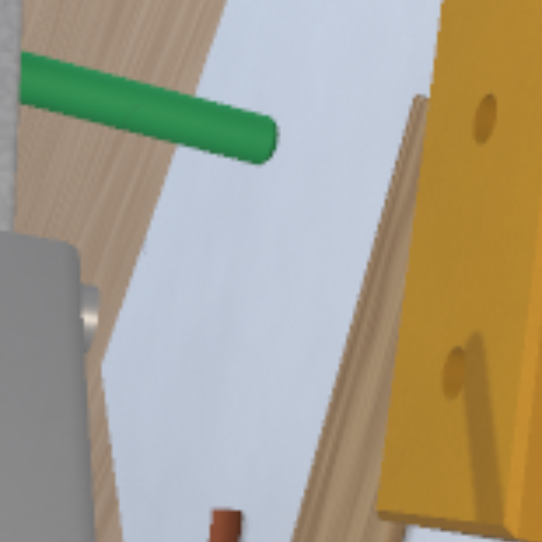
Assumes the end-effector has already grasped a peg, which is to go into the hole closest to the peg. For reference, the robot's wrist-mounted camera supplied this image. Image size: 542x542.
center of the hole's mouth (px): [484, 119]
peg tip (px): [271, 142]
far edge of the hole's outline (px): [474, 117]
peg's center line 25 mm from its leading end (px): [29, 79]
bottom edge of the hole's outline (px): [479, 145]
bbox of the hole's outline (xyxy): [473, 93, 496, 145]
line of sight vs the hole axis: 67 degrees
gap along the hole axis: 19.9 mm
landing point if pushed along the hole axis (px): [458, 183]
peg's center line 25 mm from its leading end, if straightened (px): [25, 89]
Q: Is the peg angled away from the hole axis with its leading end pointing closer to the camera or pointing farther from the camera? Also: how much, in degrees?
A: farther, 2 degrees
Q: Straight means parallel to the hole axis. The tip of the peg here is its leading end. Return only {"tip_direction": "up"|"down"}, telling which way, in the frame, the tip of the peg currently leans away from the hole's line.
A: {"tip_direction": "down"}
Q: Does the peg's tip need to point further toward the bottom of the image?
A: No
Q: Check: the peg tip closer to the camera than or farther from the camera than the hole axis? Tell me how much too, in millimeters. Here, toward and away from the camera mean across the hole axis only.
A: farther, 3.0 mm
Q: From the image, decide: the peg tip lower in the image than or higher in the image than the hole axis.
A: lower
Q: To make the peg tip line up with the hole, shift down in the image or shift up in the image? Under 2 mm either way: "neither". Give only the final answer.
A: up
